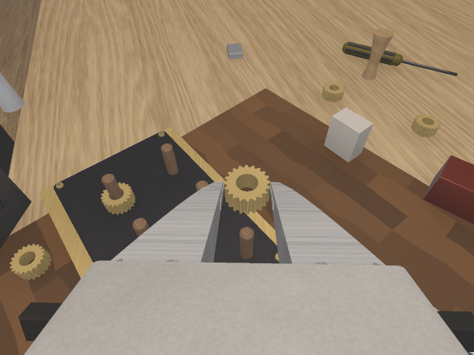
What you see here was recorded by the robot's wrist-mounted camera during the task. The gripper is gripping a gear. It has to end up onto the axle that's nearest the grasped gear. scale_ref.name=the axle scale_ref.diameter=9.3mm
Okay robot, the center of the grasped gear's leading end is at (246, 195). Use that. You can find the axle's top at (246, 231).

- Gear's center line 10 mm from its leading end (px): (247, 184)
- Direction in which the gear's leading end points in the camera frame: [0.02, 0.63, 0.77]
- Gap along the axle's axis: 38.1 mm
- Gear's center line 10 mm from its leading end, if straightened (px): (247, 184)

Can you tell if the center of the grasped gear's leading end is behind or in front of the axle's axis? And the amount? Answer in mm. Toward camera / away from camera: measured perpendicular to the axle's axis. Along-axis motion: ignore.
Behind, 0.9 mm

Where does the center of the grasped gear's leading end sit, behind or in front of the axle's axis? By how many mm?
Behind, 0.9 mm
